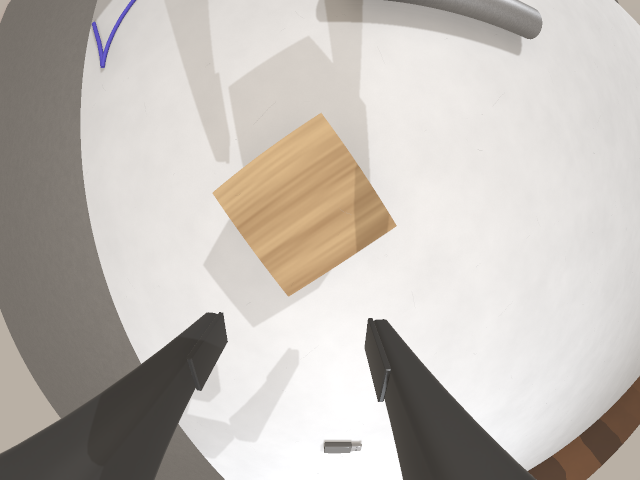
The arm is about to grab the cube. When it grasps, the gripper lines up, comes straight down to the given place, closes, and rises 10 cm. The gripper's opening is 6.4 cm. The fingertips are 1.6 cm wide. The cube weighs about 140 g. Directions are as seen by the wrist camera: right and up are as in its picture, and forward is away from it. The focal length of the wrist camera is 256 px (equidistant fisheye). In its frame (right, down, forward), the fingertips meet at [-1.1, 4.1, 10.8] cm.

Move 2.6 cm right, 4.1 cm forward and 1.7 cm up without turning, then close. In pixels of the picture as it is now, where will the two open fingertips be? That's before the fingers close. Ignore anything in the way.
[289, 279] and [396, 280]

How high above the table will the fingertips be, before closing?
3.3 cm

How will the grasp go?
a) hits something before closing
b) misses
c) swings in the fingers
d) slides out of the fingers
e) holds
a
